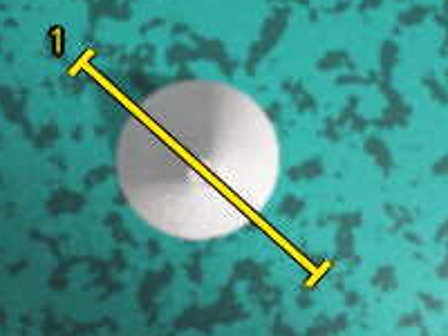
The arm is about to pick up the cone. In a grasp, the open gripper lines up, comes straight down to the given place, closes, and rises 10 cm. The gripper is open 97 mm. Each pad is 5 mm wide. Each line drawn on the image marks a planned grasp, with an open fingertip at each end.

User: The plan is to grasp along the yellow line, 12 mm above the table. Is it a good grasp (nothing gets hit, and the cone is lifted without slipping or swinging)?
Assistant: No
